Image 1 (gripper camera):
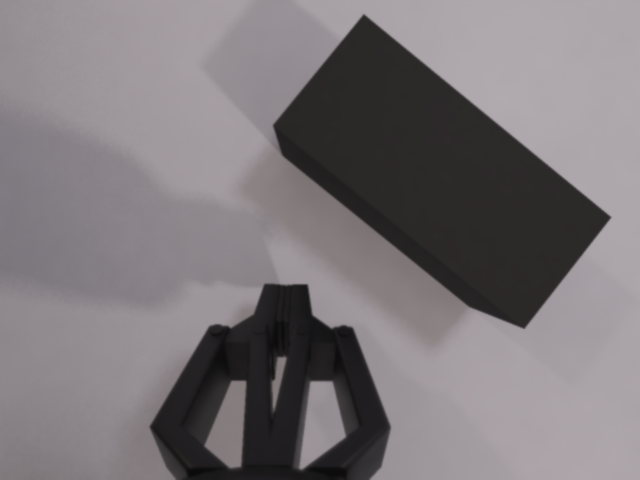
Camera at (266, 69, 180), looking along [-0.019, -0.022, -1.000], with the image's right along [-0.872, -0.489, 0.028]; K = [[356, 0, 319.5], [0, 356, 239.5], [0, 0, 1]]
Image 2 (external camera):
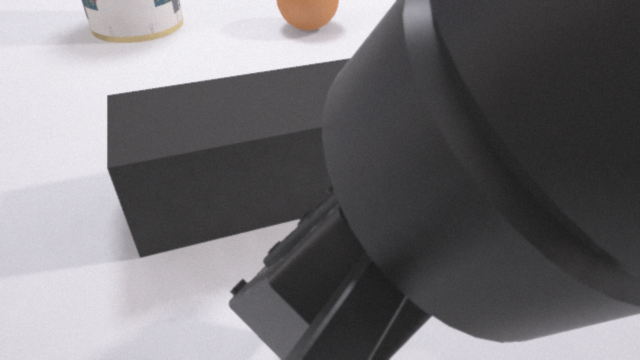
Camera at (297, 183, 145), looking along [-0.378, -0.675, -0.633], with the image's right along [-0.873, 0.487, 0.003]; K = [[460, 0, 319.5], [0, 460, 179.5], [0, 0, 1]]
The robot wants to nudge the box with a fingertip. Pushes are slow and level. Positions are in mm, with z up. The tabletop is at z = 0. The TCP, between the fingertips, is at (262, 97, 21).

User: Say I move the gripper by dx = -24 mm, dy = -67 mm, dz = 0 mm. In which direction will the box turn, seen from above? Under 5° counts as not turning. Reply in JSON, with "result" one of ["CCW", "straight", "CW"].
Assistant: {"result": "straight"}

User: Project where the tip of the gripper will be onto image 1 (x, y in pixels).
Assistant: (405, 198)
